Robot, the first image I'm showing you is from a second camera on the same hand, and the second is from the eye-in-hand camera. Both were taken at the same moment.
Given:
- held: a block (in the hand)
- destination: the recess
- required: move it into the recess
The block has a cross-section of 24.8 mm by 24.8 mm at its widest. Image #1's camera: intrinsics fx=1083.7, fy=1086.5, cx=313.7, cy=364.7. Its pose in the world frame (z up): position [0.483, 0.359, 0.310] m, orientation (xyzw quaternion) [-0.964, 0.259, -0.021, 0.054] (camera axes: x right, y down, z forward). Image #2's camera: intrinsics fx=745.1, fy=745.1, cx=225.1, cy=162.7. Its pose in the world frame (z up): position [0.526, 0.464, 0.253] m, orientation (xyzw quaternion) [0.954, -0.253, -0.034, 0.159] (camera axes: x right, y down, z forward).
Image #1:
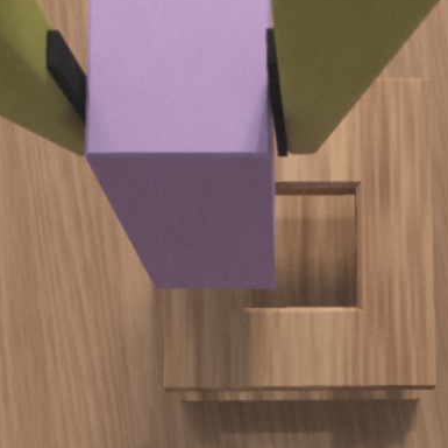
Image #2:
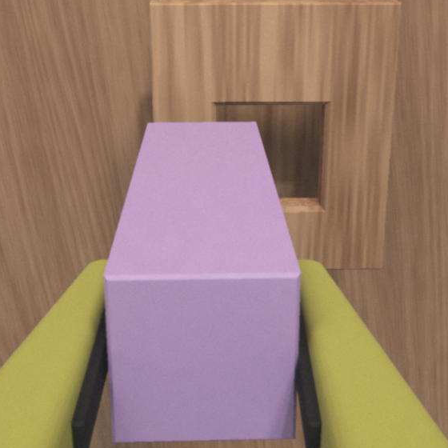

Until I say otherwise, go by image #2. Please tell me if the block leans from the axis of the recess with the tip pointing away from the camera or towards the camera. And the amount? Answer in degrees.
Away, 2°
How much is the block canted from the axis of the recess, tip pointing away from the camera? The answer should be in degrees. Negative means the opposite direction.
2
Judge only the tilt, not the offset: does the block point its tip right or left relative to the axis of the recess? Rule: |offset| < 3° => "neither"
neither
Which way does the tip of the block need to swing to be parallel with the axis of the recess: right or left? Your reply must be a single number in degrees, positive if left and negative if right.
-1
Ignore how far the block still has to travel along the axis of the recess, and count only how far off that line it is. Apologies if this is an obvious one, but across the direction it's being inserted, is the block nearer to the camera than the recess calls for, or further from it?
nearer
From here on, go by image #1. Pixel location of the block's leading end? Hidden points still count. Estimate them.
(216, 231)
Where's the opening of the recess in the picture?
(296, 246)
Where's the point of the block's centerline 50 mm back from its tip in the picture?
(197, 148)
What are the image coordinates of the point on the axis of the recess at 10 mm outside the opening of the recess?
(296, 235)
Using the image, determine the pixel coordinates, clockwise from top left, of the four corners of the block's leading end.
(159, 176), (272, 176), (273, 286), (158, 287)
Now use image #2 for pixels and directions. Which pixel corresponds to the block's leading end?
(202, 173)
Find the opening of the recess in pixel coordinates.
(270, 158)
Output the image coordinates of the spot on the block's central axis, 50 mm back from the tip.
(203, 261)
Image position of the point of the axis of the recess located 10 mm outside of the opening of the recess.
(273, 171)
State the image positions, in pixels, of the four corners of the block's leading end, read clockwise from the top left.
(150, 124), (253, 123), (252, 219), (153, 220)
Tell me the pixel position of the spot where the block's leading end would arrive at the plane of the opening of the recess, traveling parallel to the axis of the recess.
(203, 156)
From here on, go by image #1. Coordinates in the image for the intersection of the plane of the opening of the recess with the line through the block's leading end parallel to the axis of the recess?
(220, 244)
